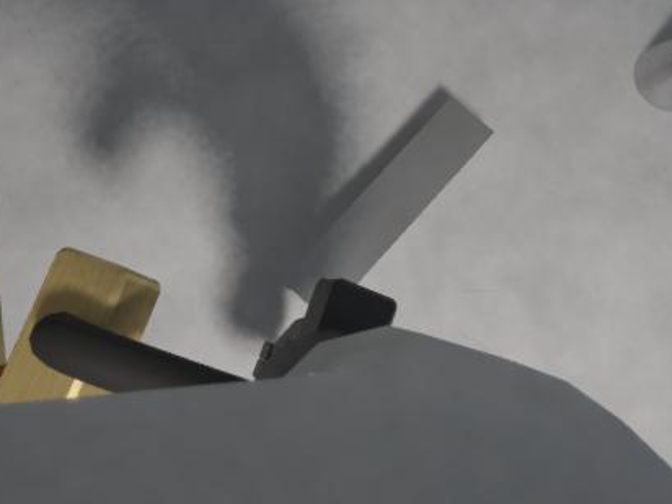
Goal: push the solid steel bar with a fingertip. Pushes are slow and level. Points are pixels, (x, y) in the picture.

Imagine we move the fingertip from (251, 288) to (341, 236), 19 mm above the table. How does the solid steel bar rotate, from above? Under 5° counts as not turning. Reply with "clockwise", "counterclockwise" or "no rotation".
counterclockwise
